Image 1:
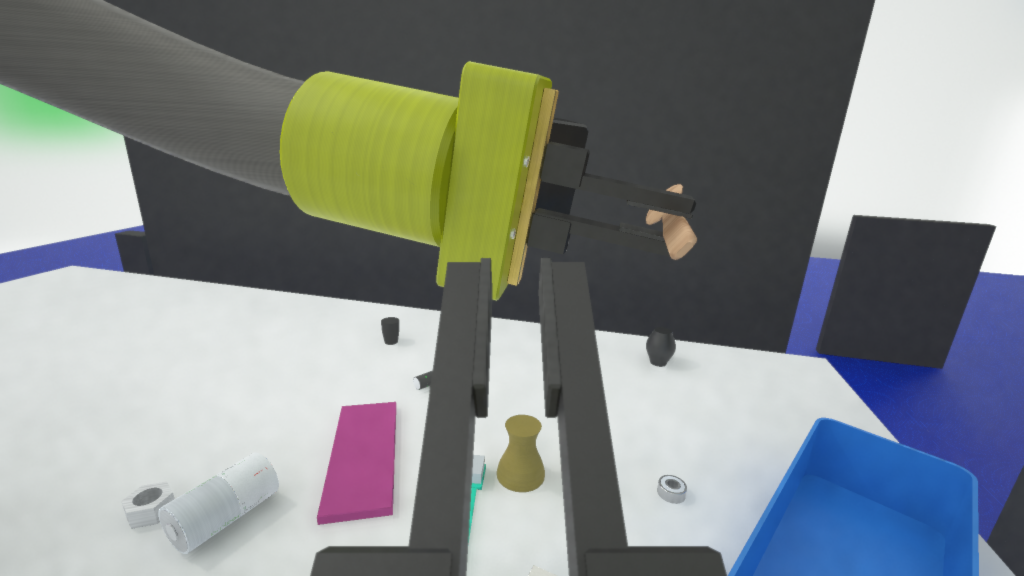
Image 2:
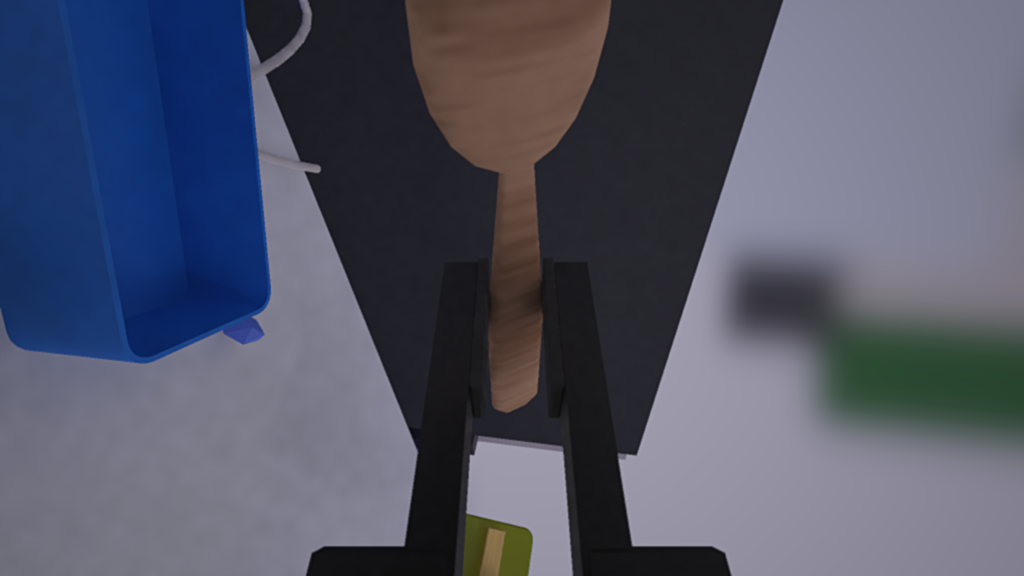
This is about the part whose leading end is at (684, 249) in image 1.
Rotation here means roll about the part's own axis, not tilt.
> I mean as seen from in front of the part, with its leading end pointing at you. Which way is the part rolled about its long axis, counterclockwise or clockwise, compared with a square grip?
clockwise
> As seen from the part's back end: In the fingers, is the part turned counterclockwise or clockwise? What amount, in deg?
27 degrees counterclockwise
